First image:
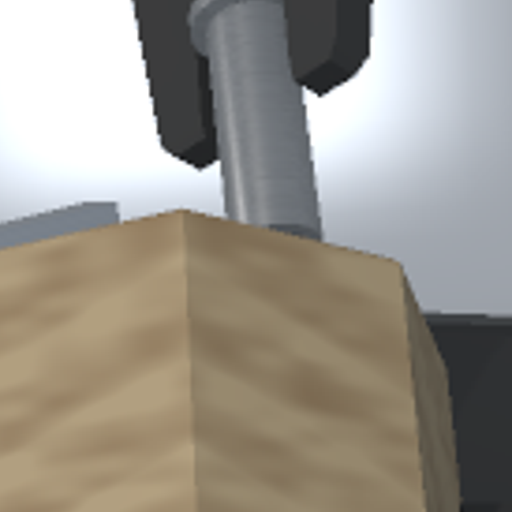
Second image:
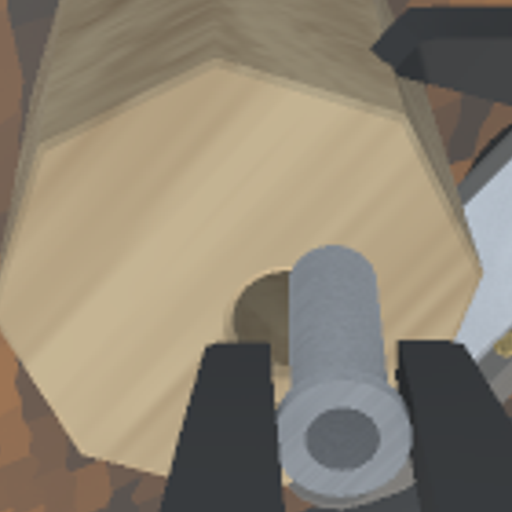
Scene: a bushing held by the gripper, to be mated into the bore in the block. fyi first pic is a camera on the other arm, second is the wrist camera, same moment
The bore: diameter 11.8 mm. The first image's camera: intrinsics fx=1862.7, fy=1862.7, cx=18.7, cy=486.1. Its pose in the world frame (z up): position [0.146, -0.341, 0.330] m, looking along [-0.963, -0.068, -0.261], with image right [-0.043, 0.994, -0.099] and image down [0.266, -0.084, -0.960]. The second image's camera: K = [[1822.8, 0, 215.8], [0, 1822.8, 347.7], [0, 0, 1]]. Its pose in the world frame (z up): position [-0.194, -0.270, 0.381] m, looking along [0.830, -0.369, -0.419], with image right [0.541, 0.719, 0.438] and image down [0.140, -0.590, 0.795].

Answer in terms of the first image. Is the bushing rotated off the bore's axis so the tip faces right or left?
Right

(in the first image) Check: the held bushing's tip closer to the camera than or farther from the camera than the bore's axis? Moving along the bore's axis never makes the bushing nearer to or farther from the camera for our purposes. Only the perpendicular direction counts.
Farther

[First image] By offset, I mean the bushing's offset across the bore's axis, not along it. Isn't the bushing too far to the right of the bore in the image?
Yes

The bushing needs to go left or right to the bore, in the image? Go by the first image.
Left
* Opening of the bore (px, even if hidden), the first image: (175, 329)
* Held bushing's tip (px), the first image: (276, 250)
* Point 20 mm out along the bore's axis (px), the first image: (168, 148)
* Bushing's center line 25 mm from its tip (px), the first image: (252, 44)
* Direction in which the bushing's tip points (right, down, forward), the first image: [0.04, 0.90, -0.44]
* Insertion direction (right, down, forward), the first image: [0.00, 0.91, -0.42]
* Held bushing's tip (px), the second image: (332, 284)
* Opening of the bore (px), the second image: (286, 323)
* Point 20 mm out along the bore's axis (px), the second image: (296, 417)
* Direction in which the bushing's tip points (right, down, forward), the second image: [0.03, -0.50, 0.87]
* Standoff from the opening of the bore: 11 mm
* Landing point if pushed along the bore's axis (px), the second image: (325, 239)
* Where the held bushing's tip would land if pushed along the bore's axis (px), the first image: (283, 347)

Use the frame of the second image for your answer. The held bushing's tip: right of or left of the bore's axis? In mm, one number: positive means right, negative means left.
5

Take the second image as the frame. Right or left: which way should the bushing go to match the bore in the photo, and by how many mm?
Left, 5 mm
